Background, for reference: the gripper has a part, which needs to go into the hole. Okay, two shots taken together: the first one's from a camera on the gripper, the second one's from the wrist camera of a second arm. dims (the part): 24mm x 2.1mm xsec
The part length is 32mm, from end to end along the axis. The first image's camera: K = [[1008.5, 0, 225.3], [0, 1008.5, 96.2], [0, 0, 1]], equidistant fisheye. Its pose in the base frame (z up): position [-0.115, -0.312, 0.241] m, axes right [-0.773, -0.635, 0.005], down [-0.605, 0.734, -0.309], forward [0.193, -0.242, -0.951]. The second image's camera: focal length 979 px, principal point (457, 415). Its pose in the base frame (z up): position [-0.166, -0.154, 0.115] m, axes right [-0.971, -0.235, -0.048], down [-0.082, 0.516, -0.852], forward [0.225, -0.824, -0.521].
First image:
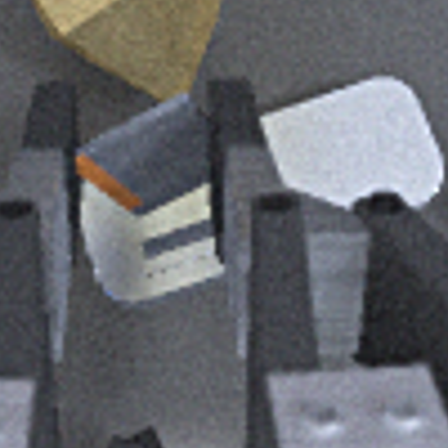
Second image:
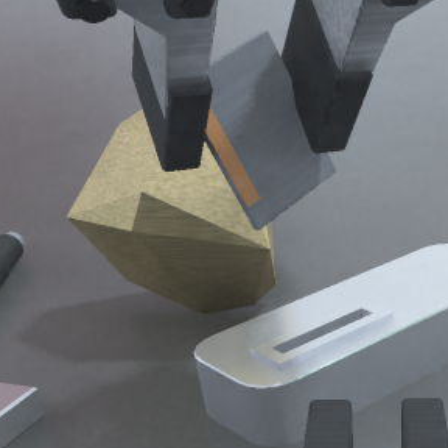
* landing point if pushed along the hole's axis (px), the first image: (193, 216)
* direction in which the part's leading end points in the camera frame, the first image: [0.31, 0.40, 0.86]
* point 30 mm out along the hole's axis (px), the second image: (306, 202)
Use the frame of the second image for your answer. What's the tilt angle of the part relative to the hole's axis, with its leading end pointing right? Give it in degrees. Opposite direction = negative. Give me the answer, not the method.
20
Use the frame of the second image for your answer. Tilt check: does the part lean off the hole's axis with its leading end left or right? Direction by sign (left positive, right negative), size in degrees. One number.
-20
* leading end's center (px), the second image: (296, 200)
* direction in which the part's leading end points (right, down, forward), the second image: [0.38, 0.77, 0.52]
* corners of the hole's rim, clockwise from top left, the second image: (271, 347), (361, 308), (373, 313), (282, 353)
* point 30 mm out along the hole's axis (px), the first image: (195, 204)
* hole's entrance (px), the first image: (198, 231)
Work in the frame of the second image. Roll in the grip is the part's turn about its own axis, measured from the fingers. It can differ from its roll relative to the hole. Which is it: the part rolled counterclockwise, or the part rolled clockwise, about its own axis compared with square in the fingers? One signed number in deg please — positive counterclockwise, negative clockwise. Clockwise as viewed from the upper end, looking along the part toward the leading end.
19
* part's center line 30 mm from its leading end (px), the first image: (129, 132)
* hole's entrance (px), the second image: (323, 330)
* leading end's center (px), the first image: (189, 187)
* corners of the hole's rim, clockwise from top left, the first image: (140, 241), (250, 203), (256, 221), (146, 259)
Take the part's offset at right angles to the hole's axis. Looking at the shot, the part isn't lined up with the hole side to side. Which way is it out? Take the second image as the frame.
Left
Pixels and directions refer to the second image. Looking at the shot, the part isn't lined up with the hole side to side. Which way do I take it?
Right
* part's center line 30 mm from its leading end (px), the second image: (226, 66)
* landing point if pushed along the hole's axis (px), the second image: (314, 325)
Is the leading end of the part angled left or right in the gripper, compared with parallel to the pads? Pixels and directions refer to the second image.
right
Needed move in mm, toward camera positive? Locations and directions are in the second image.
3.0 mm
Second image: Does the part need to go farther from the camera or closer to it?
Closer to the camera, by 3.0 mm.
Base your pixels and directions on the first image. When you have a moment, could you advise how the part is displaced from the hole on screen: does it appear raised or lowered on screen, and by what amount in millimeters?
Raised, 3.4 mm
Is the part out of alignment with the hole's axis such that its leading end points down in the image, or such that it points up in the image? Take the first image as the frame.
down
